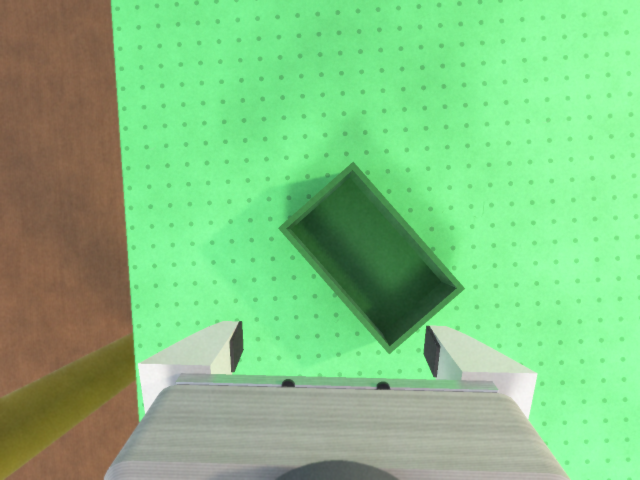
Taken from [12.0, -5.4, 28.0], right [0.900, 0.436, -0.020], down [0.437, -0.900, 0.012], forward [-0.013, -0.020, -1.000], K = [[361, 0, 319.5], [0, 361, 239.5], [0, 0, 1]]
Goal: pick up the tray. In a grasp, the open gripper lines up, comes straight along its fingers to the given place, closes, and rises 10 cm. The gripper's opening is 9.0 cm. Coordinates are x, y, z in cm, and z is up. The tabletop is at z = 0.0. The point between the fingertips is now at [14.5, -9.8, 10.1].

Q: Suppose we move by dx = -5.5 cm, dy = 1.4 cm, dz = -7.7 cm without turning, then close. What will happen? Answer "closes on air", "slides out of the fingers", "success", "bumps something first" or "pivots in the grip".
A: success

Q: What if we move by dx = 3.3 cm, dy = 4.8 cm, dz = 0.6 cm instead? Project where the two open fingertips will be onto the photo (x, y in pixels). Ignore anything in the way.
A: [346, 279] and [536, 282]

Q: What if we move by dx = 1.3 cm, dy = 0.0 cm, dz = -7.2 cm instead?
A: [284, 315] and [413, 318]
